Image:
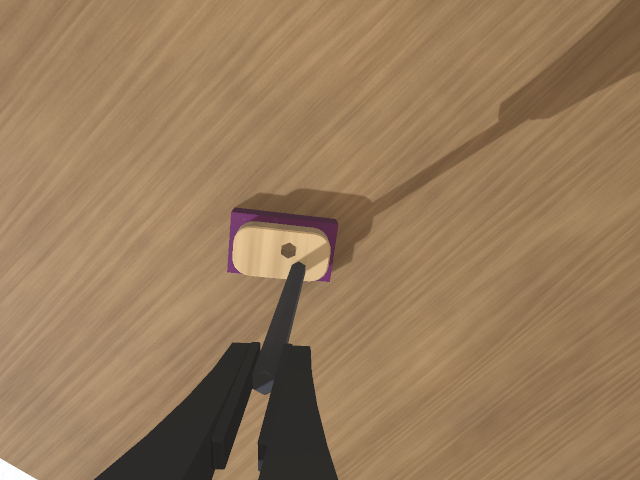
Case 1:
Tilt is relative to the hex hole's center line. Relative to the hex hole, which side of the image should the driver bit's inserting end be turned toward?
Left

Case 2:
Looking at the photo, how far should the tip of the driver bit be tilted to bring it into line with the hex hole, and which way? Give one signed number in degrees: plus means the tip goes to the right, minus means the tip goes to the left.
-7°

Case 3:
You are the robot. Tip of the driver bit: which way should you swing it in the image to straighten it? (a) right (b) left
b

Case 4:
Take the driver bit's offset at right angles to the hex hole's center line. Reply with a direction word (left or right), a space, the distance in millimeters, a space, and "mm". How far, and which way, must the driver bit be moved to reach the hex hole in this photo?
left 4.4 mm

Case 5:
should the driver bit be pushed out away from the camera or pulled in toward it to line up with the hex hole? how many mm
pulled in toward the camera, 8.4 mm
